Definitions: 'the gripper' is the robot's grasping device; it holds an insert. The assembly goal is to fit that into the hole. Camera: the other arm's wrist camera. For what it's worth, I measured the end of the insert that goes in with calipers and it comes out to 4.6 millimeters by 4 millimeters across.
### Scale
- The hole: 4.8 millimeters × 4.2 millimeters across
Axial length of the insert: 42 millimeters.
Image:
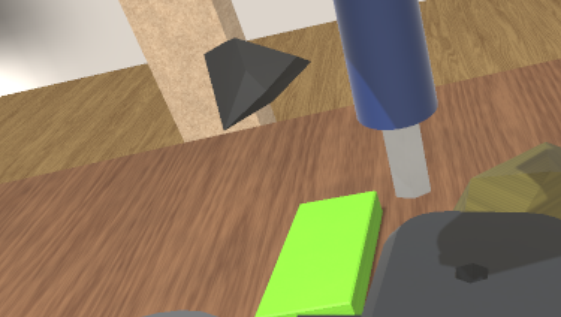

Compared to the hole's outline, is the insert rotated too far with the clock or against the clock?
against
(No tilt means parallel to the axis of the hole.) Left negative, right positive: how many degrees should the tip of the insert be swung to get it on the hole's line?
-7°
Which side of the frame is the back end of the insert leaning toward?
Left
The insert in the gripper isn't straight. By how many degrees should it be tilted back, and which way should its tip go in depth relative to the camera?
2°, tip away from the camera
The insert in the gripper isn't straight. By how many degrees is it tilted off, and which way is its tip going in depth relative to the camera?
2°, tip toward the camera
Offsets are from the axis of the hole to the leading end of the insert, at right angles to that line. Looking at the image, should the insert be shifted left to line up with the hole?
No
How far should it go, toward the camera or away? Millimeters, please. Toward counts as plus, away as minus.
-1 mm
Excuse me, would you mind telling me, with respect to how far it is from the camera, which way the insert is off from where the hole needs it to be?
Too near the camera
